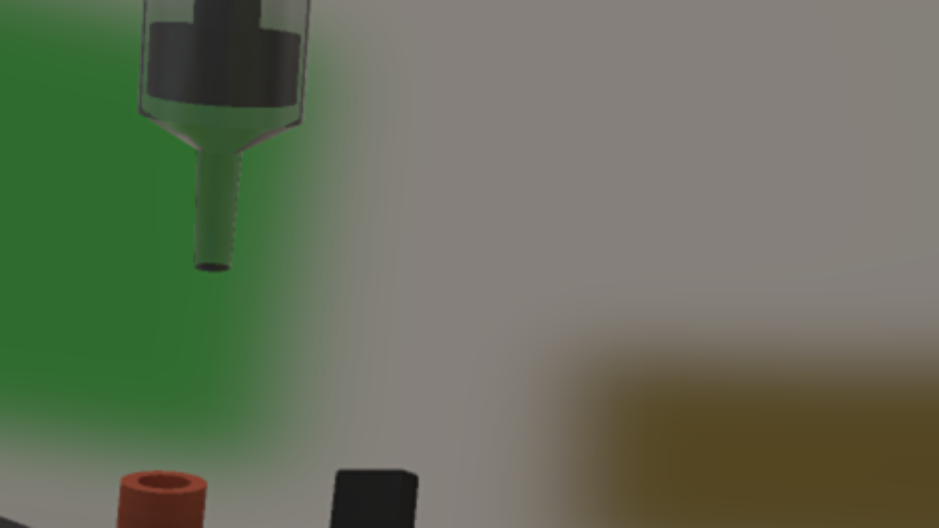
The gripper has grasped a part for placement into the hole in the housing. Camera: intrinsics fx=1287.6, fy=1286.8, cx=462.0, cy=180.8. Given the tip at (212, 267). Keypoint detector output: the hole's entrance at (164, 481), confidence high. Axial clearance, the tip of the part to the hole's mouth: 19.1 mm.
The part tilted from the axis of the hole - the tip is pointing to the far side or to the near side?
far side
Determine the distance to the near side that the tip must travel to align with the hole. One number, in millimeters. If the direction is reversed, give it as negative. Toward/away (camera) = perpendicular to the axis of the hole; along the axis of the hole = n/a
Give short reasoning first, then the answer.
Tip at (212, 267), hole at (164, 481)
Gap along the axis ≈ 19.1 mm
Pushed straight in, it lands at (192, 478)
Its miss has a component of 4.0 px to the far side
Scale that way ≈ 2.94 px/mm
Offset = 4.0 / 2.94 = 1.4 mm
Final answer: 1.4
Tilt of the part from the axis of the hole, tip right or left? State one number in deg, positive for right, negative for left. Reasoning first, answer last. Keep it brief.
Tip at (212, 267)
20 mm back along its center line: (225, 44)
If it were straight, that would be at (233, 45)
The difference has a component of 8.3 px left
At about 11.54 px/mm, that's 8.3 / 11.54 = 0.7 mm
Its rear end leans asin(0.7 / 20) = 2° that way, so its tip points right
Final answer: 2
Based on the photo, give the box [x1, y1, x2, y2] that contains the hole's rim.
[137, 474, 191, 488]
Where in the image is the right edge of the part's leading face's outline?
(230, 268)
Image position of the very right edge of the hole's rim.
(191, 482)
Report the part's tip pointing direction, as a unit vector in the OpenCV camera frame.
[-0.09, 0.98, 0.16]
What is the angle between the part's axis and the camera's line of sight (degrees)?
76
